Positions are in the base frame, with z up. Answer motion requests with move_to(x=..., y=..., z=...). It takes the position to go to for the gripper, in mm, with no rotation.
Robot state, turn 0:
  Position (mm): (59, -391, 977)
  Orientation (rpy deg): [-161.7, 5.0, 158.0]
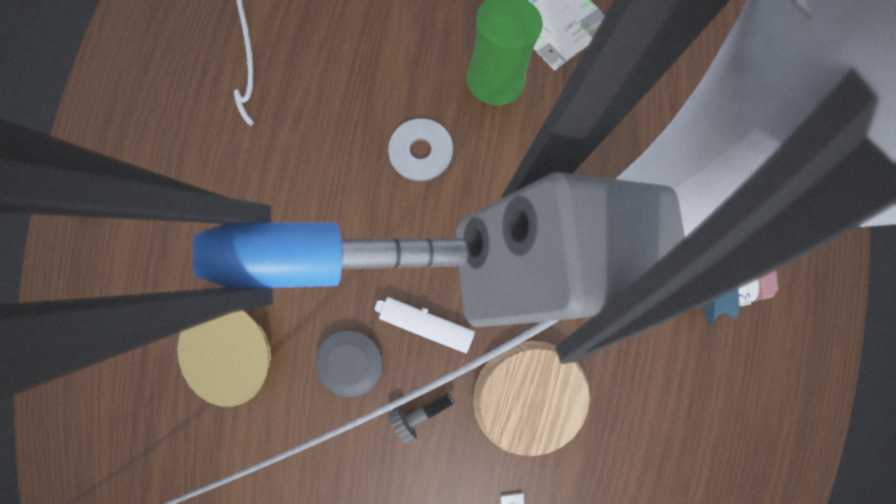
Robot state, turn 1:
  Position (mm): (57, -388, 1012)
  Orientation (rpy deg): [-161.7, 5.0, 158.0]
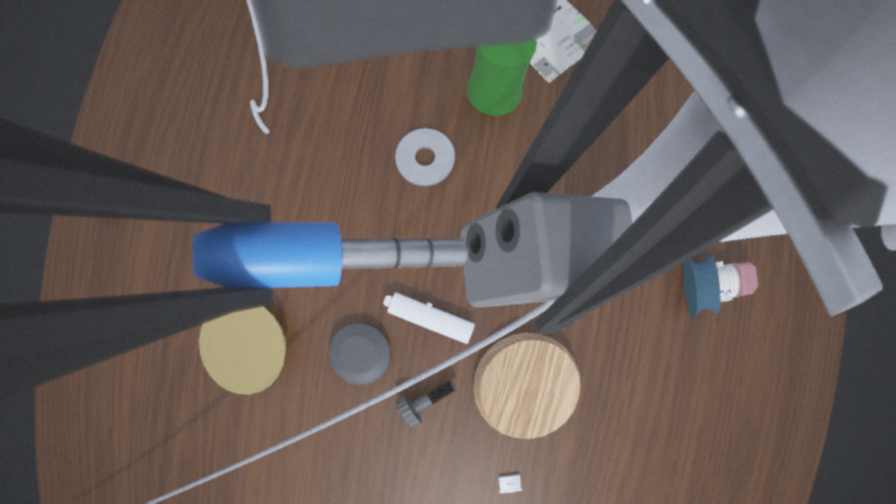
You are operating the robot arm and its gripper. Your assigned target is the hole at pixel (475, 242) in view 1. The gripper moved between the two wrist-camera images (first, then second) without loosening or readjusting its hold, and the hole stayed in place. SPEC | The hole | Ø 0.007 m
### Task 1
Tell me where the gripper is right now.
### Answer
(57, -388, 1012)
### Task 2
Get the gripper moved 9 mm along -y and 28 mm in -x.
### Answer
move_to(x=29, y=-397, z=1012)
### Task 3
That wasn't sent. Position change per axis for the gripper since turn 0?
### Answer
(-2, 3, 35)
